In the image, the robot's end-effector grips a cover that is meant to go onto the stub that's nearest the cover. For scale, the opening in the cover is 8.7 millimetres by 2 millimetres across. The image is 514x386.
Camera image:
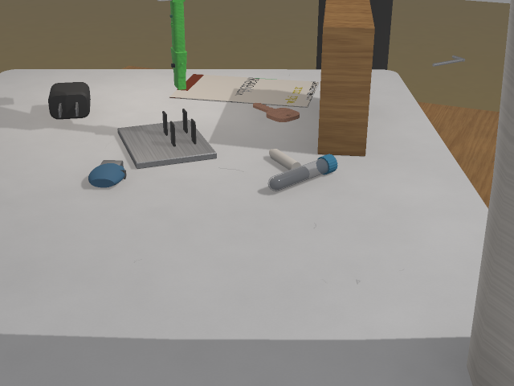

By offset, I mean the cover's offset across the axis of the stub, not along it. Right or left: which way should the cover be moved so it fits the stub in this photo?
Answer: right
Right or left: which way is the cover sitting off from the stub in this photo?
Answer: left
